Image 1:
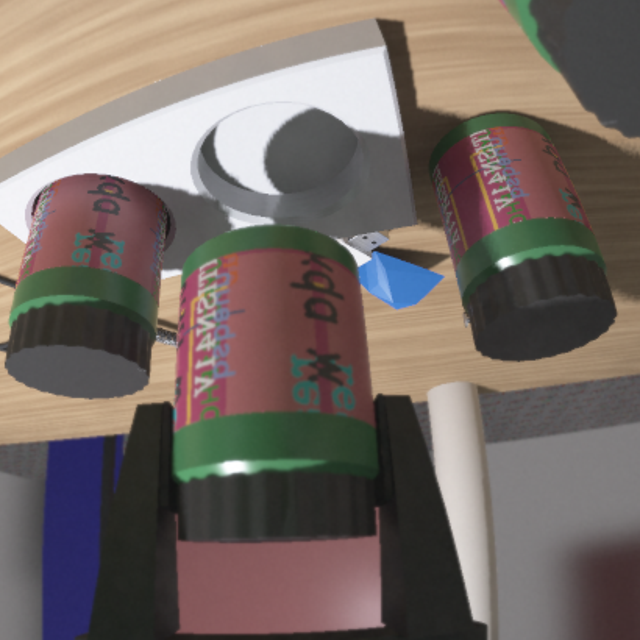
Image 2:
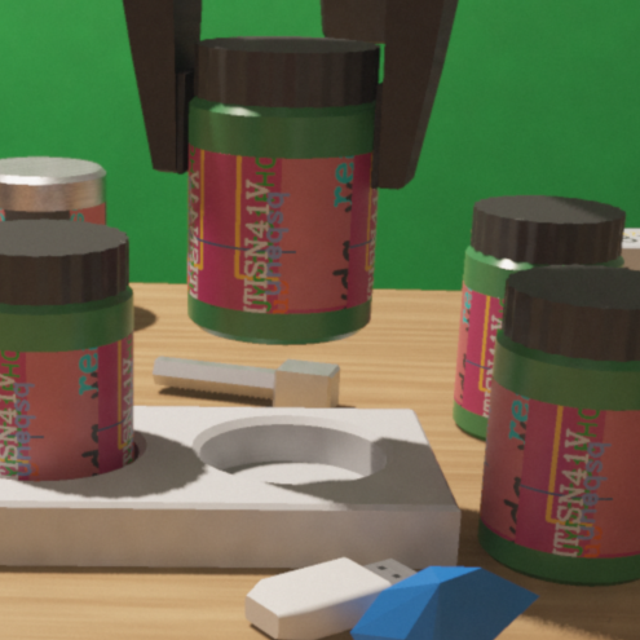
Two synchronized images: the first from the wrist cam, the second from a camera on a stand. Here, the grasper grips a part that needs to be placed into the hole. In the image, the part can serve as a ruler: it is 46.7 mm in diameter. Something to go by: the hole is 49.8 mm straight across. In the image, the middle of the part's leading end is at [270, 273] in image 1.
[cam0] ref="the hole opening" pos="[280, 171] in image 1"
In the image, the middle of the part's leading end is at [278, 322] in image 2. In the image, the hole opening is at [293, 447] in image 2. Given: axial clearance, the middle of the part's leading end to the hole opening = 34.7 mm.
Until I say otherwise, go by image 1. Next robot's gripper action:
Shift the part 4 mm right and 3 mm towards the camera. Then guide it straight in.
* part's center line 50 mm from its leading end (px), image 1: [275, 460]
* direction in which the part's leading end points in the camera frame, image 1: [-0.02, -0.95, 0.32]
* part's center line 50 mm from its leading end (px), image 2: [285, 122]
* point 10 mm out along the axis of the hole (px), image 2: [294, 411]
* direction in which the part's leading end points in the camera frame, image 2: [-0.02, 0.93, 0.37]
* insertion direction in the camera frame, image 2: [-0.02, 0.93, 0.37]
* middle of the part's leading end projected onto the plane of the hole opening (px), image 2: [274, 449]
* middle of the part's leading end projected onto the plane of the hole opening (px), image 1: [266, 179]
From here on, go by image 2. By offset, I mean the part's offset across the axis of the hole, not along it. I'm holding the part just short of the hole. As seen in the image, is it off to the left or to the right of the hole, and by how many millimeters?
To the left, 5 mm
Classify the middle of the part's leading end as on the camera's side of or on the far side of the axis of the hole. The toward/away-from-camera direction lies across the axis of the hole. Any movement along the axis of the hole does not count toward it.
camera's side
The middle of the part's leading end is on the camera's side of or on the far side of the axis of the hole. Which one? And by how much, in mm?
camera's side, 2 mm
